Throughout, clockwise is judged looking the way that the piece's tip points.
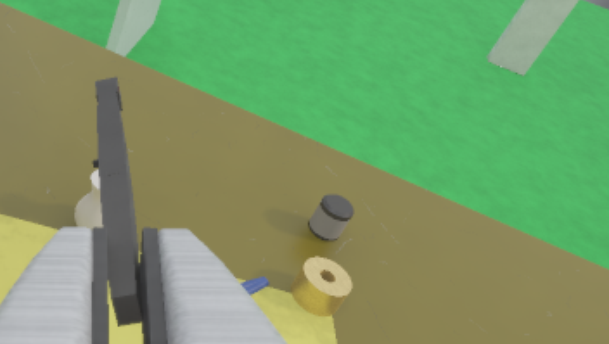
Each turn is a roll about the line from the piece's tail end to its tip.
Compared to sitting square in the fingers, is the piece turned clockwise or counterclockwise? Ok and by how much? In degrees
Counterclockwise, 13°

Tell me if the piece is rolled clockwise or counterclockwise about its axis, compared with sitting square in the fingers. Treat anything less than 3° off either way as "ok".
Counterclockwise
